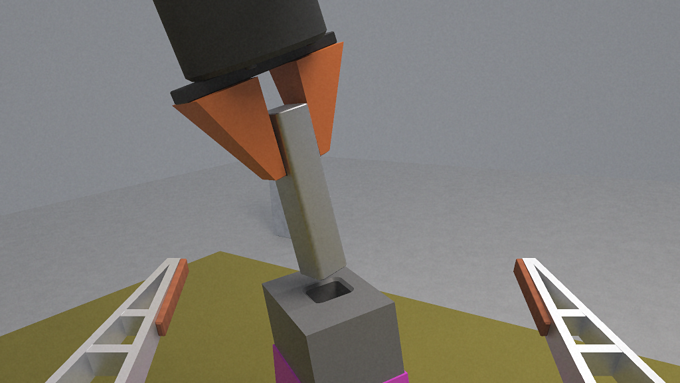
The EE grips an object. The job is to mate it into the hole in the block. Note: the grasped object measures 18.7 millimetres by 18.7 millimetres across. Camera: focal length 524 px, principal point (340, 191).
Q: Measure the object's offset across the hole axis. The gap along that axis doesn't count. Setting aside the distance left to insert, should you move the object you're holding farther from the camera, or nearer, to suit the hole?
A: Nearer
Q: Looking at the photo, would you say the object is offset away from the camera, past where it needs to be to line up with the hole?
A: Yes
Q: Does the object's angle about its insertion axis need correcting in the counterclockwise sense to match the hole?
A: No.
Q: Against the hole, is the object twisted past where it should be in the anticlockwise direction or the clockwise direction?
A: anticlockwise
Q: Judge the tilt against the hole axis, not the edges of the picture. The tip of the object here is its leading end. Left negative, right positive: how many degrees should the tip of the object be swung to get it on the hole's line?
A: -4.2°
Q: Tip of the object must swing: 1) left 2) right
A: 1
